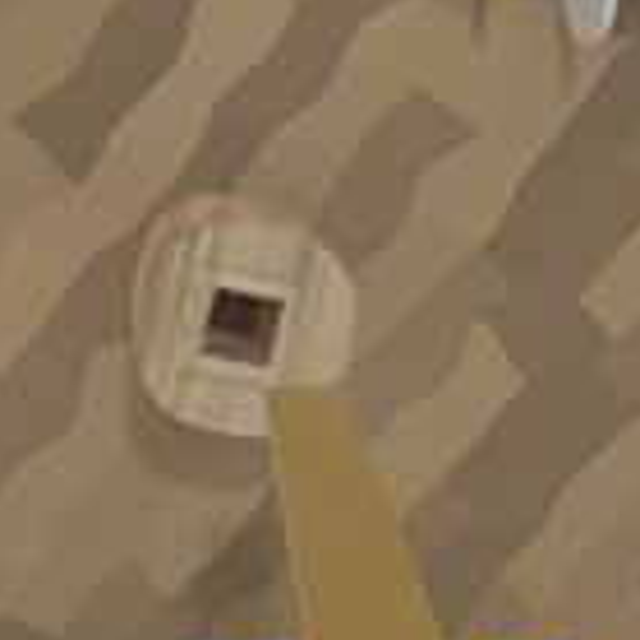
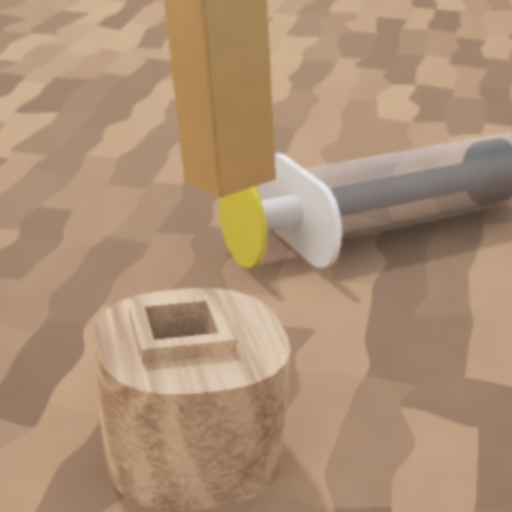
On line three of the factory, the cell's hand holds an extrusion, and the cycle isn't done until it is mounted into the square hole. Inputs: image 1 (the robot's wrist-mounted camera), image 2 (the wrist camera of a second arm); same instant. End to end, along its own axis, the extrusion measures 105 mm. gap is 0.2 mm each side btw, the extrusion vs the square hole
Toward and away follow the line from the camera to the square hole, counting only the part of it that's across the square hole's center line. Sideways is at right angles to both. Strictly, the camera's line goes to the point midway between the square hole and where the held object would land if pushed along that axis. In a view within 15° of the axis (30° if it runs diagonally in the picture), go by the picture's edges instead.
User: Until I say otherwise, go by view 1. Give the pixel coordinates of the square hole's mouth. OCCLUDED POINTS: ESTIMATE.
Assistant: x=242, y=328
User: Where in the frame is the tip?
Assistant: x=307, y=424
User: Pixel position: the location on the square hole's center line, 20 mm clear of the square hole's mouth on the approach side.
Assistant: x=260, y=369
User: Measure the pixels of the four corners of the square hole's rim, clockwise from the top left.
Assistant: x=215, y=285, x=286, y=300, x=269, y=369, x=199, y=355
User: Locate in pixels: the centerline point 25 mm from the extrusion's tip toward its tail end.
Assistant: x=325, y=486
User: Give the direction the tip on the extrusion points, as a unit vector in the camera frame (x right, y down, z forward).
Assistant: [0.10, -0.35, 0.93]
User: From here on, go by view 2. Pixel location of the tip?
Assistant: x=229, y=178
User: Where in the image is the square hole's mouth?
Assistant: x=181, y=319
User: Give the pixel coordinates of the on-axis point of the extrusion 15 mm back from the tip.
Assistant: x=220, y=71
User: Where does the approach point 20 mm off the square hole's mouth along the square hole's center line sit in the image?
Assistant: x=179, y=204
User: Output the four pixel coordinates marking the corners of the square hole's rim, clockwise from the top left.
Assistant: x=144, y=306, x=206, y=300, x=219, y=333, x=154, y=340
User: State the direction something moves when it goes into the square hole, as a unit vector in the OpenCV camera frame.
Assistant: [-0.02, 0.80, 0.60]
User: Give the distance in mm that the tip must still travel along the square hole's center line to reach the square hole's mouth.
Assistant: 25.3 mm
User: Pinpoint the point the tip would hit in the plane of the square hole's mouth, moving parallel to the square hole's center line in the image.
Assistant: x=226, y=329
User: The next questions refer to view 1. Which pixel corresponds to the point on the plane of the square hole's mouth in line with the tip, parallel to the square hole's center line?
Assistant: x=279, y=365
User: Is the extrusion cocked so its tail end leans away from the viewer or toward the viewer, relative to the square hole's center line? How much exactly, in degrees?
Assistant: 5 degrees toward
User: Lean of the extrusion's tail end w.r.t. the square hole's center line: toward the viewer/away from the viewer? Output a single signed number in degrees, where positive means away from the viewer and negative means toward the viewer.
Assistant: -5
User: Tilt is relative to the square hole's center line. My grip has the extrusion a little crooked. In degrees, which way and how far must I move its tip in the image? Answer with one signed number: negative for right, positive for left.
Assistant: 3°
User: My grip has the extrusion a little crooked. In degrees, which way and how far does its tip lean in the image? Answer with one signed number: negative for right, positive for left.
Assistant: -3°
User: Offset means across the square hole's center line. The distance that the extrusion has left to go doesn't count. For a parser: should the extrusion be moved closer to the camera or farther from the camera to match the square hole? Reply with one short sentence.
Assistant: It should be moved closer to the camera.
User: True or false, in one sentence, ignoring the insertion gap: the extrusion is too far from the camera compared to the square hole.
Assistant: True, it is too far from the camera.
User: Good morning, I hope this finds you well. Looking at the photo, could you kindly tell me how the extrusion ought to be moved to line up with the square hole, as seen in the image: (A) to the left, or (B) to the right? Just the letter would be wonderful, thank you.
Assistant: A
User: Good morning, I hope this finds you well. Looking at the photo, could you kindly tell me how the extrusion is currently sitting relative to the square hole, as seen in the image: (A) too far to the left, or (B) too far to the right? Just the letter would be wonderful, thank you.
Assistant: B
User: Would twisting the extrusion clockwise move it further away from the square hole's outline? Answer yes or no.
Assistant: No
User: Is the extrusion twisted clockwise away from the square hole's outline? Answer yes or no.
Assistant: No
